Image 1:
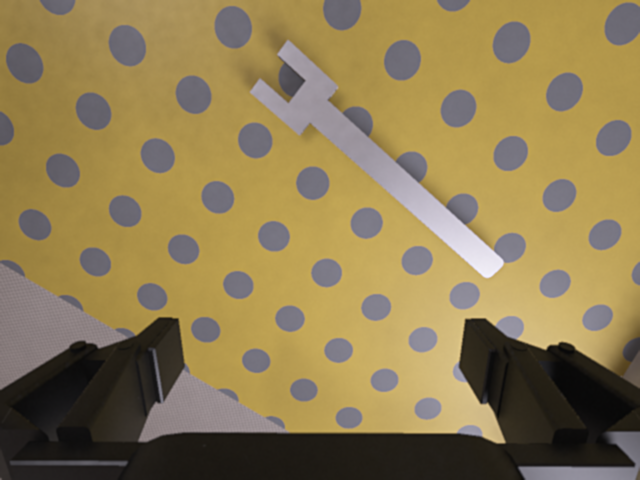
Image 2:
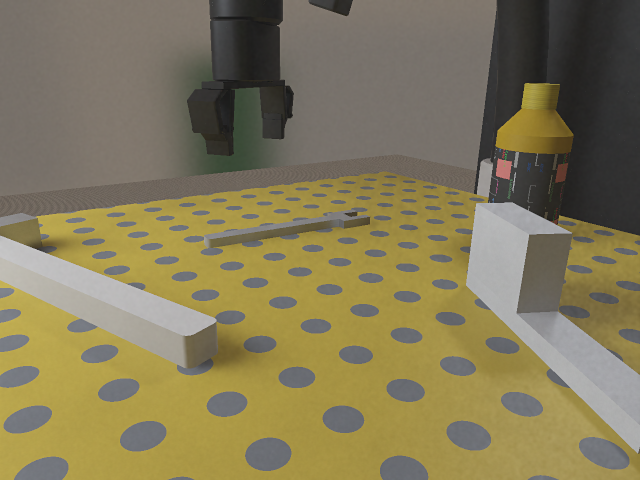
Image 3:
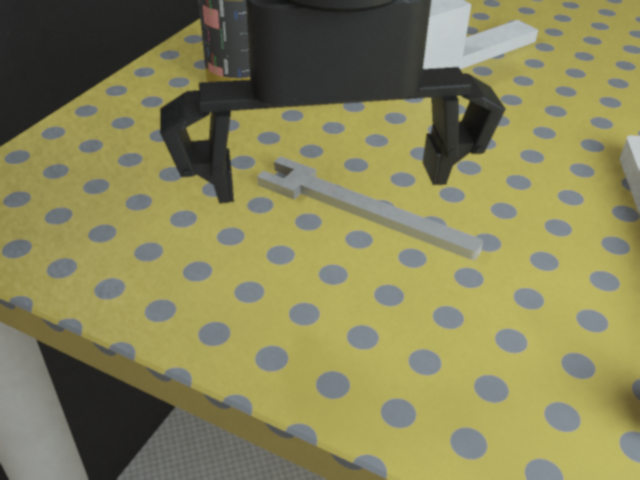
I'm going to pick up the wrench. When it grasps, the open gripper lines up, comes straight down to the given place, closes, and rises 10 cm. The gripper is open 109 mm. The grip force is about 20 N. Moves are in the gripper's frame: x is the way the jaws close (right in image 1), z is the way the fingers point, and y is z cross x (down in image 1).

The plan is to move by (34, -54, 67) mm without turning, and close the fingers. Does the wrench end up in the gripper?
Yes

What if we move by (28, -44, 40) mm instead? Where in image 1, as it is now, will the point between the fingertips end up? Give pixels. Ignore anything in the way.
(381, 211)

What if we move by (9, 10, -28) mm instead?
(348, 421)

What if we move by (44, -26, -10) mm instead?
(450, 291)

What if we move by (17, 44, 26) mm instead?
(356, 389)
